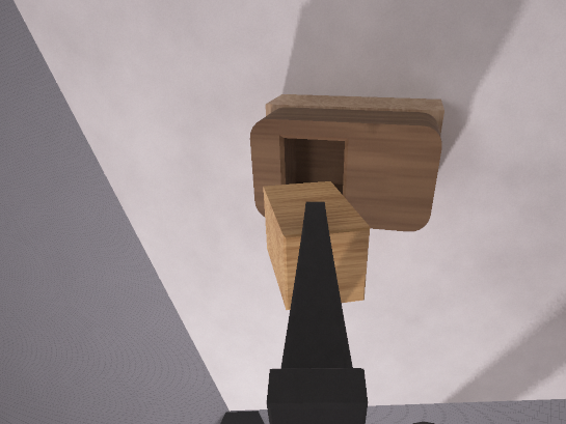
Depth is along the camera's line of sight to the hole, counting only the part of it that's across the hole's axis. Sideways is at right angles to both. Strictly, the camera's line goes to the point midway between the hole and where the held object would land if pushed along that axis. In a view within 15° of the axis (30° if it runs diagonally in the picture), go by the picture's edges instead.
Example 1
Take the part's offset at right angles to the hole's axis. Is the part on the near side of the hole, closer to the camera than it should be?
No

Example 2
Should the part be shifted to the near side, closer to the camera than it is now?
Yes

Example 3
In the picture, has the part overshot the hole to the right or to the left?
It has overshot to the right.

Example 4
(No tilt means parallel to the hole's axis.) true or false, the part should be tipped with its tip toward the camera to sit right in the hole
true

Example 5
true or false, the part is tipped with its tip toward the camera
false

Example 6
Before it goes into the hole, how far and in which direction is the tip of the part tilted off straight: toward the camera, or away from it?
14° away from the camera

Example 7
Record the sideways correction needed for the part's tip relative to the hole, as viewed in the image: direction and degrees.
Right, 20°

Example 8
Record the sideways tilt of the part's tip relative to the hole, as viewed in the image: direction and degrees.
Left, 20°

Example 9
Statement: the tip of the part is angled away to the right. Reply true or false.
false
